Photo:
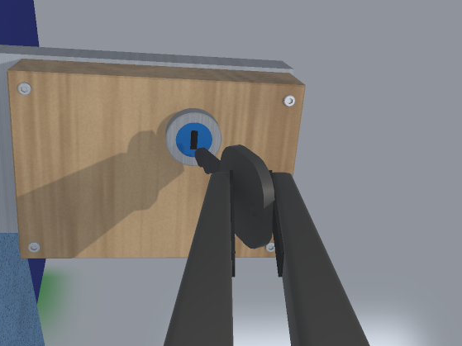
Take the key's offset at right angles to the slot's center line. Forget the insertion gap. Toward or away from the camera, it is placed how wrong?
Too far away from the camera

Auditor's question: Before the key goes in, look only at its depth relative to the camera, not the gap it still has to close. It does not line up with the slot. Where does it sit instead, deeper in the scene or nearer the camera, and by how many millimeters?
Deeper in the scene, 1.9 mm

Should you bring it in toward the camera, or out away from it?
In toward the camera

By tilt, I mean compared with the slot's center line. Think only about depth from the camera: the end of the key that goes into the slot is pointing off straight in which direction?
Toward the camera

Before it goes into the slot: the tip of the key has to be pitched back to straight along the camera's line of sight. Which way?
Away from the lens

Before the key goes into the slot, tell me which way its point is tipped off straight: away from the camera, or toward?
Toward

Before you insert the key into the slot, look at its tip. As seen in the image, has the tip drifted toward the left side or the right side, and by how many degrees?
The left side, 17 degrees
